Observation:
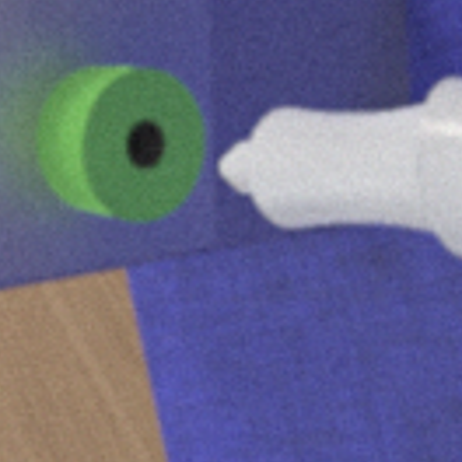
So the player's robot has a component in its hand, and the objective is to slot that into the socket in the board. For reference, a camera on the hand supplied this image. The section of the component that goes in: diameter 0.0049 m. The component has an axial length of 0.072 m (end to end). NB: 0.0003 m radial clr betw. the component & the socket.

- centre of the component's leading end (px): x=227, y=167
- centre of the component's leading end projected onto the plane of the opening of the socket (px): x=108, y=148
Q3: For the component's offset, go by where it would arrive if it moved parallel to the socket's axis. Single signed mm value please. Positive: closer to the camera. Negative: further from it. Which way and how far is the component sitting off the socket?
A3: 5.2
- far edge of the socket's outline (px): x=164, y=147
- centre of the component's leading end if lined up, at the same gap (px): x=267, y=162
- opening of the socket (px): x=145, y=144
